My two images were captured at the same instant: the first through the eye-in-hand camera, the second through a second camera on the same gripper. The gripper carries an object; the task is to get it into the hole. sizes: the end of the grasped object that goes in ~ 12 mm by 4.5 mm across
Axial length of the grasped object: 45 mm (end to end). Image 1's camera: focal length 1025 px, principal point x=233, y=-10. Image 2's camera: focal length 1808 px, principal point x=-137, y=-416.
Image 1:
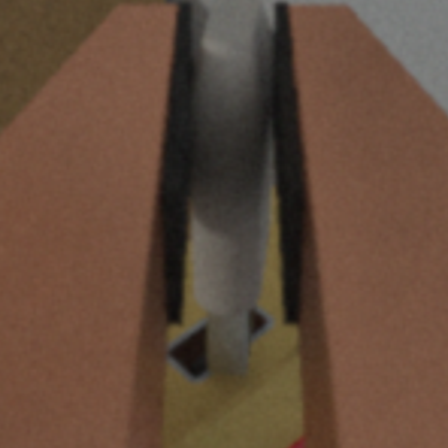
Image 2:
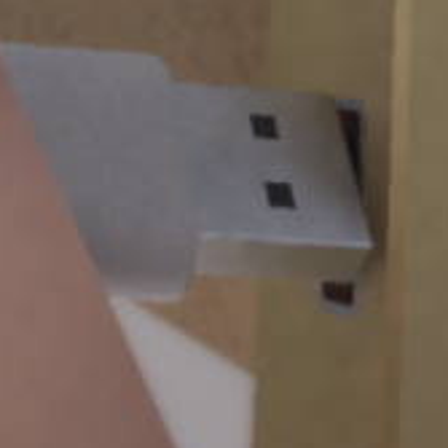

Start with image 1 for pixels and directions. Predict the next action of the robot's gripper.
Swing the object's back end 4° right, pivoting on its tip. Turn it 37° clockwise, as seen from its back end. Shift the object 1.6 mm left. Then push it straight in.
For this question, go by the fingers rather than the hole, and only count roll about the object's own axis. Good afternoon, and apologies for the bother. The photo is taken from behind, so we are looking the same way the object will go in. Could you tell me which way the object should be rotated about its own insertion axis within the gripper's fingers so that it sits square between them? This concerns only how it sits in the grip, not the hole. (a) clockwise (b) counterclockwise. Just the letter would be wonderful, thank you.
b
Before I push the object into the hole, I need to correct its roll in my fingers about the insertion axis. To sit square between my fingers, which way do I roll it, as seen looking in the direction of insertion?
Counterclockwise
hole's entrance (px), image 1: x=219, y=337
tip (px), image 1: x=233, y=334
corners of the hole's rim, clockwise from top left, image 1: x=165, y=352, x=240, y=297, x=270, y=322, x=195, y=380
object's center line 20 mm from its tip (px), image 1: x=233, y=206
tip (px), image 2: x=344, y=186
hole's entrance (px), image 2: x=341, y=204
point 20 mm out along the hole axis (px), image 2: x=58, y=173
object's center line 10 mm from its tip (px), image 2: x=200, y=176
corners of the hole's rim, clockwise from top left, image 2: x=329, y=108, x=361, y=110, x=354, y=308, x=321, y=298
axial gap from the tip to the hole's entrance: 0.3 mm
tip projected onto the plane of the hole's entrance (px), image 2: x=349, y=186
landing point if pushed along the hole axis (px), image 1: x=233, y=336
